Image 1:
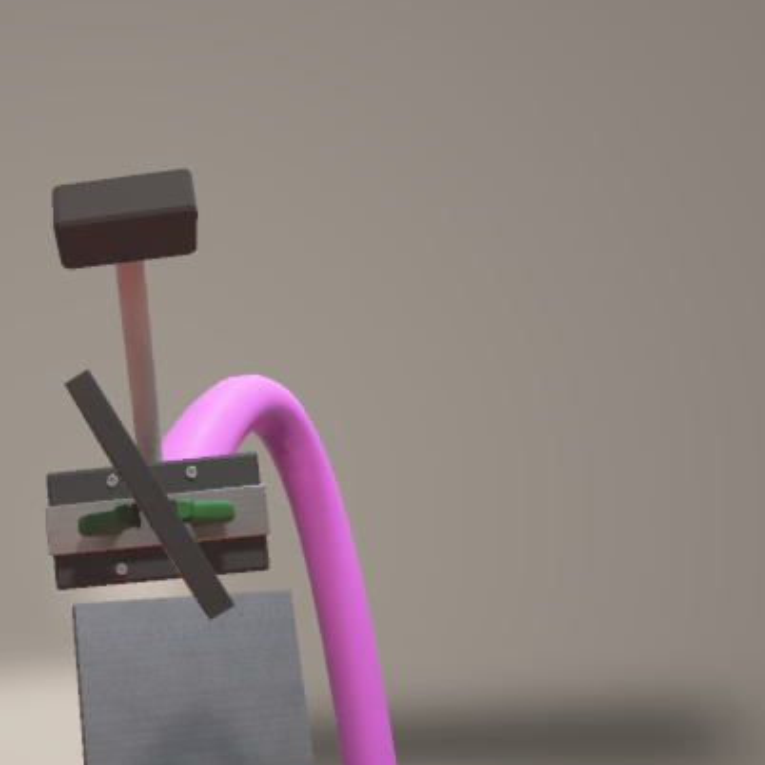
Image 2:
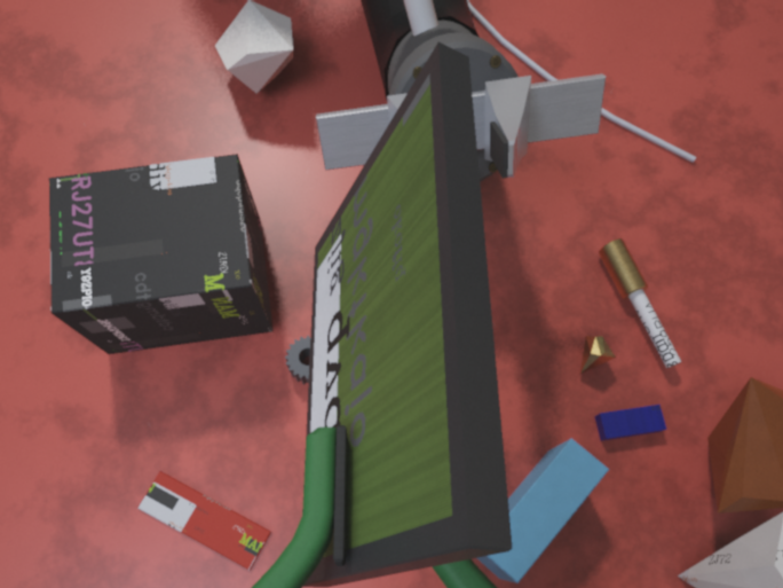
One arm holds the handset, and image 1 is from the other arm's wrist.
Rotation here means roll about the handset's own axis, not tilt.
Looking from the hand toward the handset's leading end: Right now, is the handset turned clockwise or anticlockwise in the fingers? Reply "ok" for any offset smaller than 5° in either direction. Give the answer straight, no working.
clockwise
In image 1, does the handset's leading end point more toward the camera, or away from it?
toward
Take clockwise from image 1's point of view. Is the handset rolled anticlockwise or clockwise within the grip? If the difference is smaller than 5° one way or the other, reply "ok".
anticlockwise
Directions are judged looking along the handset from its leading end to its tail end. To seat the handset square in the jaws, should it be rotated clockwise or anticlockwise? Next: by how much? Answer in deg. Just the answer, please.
clockwise, 26°
